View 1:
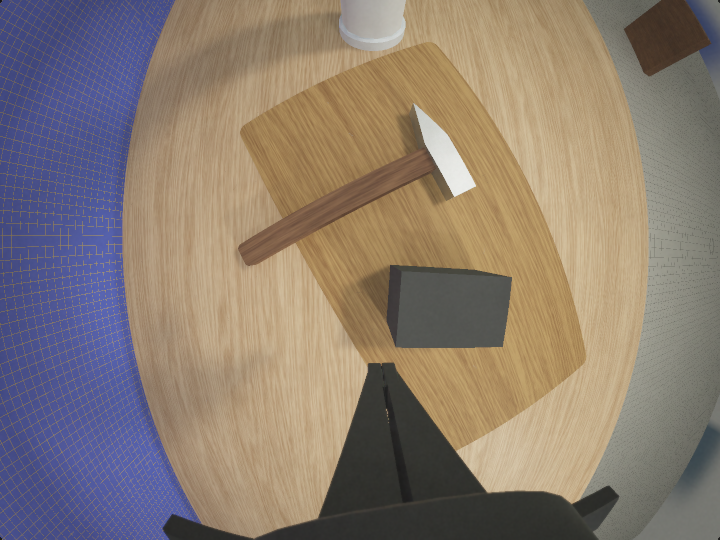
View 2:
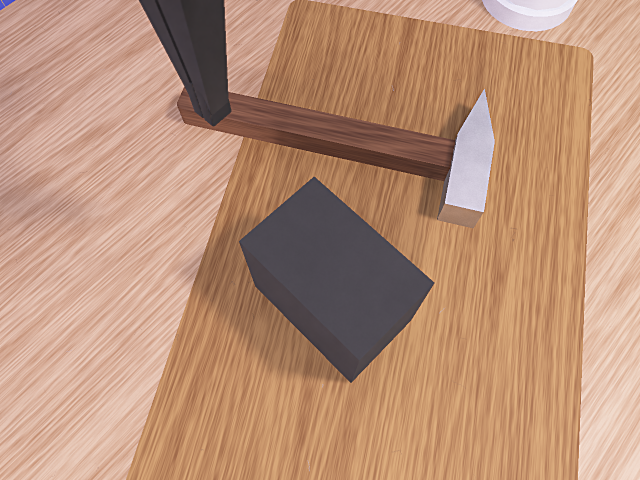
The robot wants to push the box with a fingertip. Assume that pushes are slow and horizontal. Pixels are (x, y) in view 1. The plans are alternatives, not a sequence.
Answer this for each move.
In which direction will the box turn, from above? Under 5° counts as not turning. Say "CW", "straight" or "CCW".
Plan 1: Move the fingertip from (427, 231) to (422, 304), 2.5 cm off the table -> CCW
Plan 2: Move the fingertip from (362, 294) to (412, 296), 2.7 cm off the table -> straight
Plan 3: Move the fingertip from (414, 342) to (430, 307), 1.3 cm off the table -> straight
